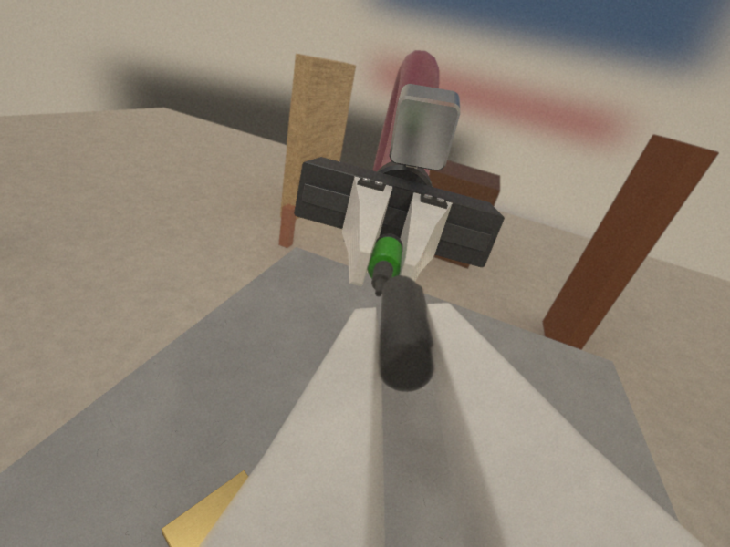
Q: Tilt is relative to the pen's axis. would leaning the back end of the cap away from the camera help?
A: yes

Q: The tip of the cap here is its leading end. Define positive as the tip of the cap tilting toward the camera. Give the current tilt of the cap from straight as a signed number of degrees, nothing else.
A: -4

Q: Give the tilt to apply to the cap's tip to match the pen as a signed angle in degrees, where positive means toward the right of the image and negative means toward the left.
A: +3°

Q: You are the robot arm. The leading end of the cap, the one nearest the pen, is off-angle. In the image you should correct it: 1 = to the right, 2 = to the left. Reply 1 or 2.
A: 1

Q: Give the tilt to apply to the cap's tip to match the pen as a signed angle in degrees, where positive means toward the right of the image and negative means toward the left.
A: +3°

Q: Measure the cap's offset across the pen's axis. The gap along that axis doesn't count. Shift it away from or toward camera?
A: Away

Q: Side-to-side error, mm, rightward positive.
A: 8.0 mm

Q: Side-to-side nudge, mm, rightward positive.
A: -8.0 mm
